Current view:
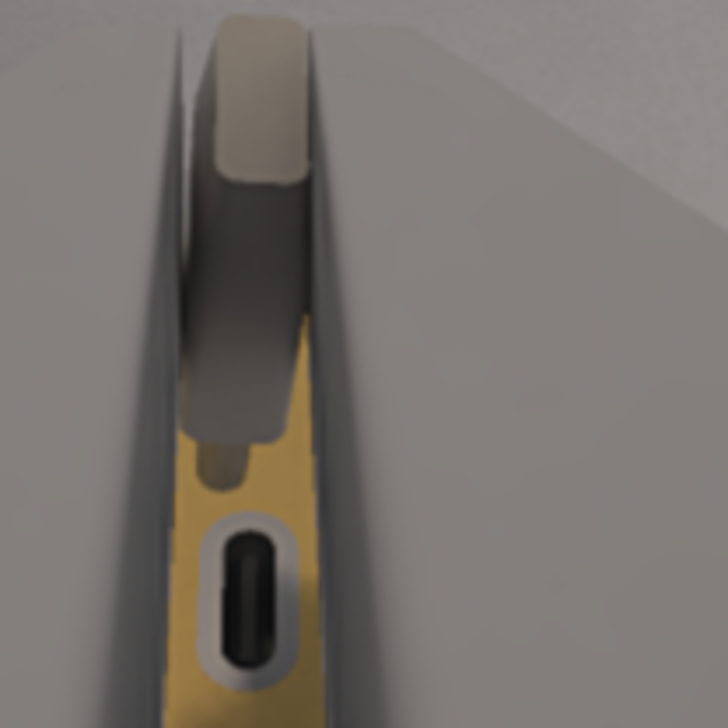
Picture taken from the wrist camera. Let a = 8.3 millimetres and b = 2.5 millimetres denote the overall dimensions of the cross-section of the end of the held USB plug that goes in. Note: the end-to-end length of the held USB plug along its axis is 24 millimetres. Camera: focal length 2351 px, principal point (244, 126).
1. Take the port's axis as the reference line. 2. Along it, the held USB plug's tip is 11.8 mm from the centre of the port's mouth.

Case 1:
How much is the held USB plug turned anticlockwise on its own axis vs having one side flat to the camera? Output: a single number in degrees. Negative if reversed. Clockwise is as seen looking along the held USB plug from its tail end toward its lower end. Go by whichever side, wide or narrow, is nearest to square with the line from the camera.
5.3

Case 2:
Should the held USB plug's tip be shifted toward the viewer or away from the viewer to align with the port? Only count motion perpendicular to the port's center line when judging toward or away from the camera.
toward

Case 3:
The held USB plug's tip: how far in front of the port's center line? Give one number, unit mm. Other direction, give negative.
-2.3

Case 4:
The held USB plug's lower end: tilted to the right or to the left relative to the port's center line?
left

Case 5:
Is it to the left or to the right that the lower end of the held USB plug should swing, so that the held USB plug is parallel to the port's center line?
right

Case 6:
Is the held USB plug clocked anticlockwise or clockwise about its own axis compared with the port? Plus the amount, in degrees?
anticlockwise, 0.9 deg

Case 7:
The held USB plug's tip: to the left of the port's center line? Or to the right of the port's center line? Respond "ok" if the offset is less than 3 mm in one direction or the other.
ok

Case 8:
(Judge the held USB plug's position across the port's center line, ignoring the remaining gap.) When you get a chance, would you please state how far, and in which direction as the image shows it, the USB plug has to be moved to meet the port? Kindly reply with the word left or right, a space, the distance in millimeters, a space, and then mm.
right 1.3 mm

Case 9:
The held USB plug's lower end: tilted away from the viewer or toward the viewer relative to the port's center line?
away

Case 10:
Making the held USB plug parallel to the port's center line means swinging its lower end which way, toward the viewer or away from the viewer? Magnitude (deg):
toward, 3.6 deg
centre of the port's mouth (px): (248, 598)
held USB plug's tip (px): (221, 423)
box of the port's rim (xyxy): [220, 530, 276, 670]
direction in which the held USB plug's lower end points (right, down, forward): [-0.08, 0.66, 0.75]
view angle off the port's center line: 33.7 deg
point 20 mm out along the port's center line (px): (249, 353)
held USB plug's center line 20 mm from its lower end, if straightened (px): (218, 138)
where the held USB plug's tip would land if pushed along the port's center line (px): (223, 561)
